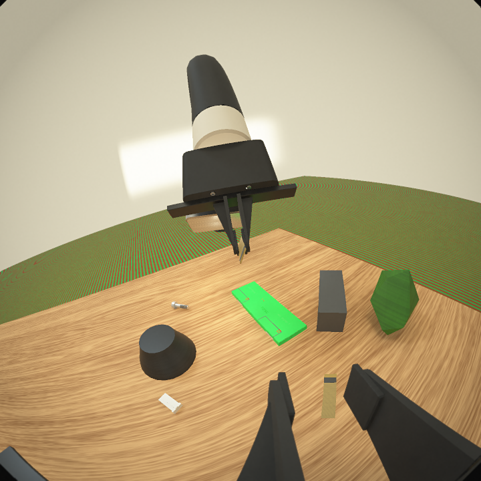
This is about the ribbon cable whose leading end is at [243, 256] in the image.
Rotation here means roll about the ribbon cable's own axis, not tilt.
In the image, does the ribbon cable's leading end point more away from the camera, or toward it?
toward

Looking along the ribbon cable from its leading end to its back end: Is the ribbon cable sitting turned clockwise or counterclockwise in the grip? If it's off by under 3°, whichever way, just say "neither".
clockwise

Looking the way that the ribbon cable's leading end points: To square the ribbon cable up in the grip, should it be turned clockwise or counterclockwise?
clockwise
